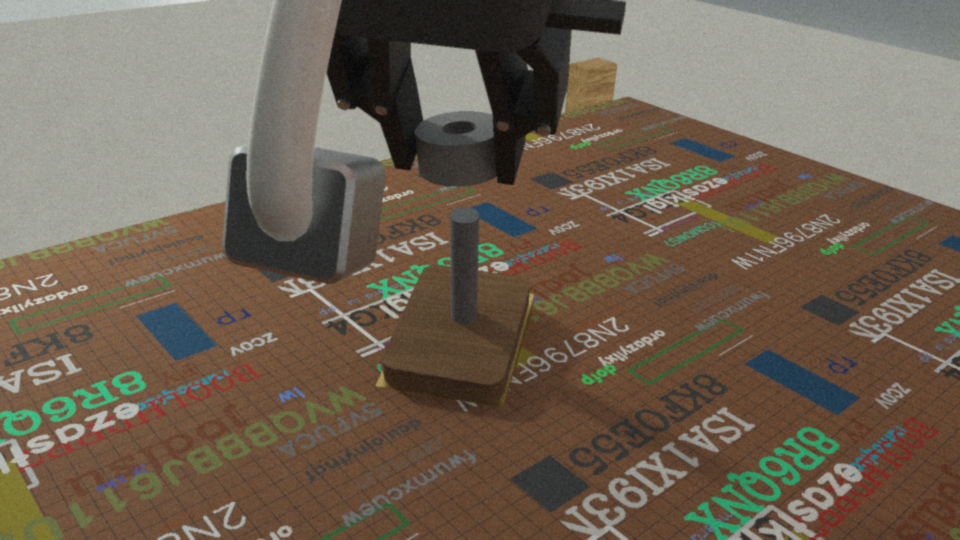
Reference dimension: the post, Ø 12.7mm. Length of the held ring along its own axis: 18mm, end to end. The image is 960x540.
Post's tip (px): (464, 215)
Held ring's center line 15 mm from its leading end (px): (459, 134)
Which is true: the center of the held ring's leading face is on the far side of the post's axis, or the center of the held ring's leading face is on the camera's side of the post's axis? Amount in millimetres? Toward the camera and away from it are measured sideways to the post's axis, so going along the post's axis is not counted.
Camera's side, 3.8 mm
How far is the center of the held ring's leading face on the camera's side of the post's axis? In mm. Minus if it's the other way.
3.8
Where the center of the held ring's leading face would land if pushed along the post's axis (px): (462, 219)
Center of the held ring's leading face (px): (462, 167)
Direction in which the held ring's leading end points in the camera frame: [0.06, 0.84, 0.53]
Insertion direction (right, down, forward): [-0.01, 0.80, 0.61]
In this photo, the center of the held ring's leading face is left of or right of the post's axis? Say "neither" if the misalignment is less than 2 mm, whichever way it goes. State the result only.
neither
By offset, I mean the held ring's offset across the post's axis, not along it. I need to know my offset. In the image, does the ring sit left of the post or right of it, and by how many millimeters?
Left of it, 1.0 mm
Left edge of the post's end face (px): (450, 215)
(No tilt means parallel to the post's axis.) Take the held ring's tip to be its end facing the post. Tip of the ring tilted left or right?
Right
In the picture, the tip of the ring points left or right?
right
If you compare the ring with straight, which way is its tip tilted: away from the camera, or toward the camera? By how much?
Toward the camera, 5 degrees
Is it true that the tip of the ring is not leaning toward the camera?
No
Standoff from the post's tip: 26.0 mm
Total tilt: 7°
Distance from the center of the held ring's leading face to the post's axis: 3.9 mm
